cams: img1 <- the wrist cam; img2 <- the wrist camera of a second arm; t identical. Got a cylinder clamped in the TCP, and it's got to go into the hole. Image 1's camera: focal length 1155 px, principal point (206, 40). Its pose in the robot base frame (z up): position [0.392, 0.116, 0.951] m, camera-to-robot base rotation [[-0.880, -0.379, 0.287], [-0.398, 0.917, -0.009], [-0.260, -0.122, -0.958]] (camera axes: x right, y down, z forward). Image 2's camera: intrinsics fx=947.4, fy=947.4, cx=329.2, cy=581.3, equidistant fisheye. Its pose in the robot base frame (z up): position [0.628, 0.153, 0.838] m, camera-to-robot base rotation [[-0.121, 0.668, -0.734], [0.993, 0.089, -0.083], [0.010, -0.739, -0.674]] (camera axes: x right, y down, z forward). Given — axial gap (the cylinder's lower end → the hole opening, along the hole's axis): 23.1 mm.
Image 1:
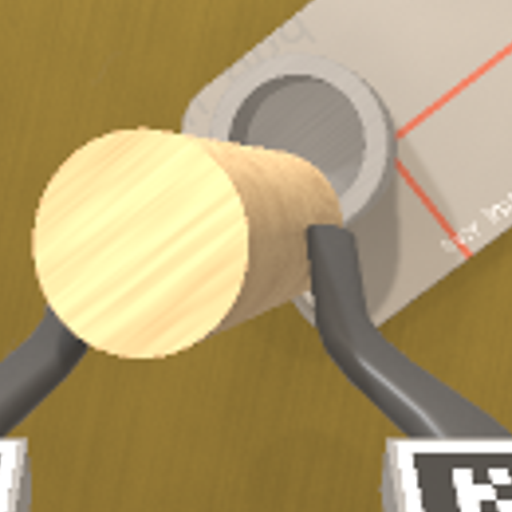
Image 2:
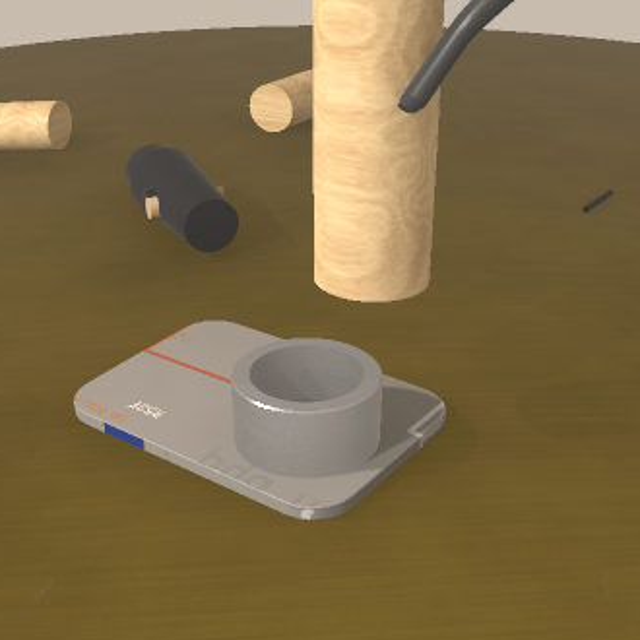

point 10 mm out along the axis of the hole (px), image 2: (306, 334)
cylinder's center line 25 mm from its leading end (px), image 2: (374, 174)
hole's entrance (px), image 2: (306, 372)
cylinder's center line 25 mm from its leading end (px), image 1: (235, 229)
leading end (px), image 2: (371, 277)
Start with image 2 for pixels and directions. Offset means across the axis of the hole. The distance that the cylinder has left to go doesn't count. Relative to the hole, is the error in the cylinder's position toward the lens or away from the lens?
Away from the lens
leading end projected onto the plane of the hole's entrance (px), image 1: (293, 221)
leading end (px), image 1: (269, 225)
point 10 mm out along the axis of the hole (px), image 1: (286, 141)
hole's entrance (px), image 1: (295, 143)
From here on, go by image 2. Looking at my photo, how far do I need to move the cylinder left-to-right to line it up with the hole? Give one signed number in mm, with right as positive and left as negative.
-14.6 mm
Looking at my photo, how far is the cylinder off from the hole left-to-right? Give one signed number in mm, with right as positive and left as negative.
+14.6 mm
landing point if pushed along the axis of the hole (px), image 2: (368, 364)
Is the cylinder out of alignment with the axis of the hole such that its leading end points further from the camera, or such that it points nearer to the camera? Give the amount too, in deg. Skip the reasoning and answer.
0°
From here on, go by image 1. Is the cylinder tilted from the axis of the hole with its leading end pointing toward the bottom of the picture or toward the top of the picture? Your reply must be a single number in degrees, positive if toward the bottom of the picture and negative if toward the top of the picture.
0
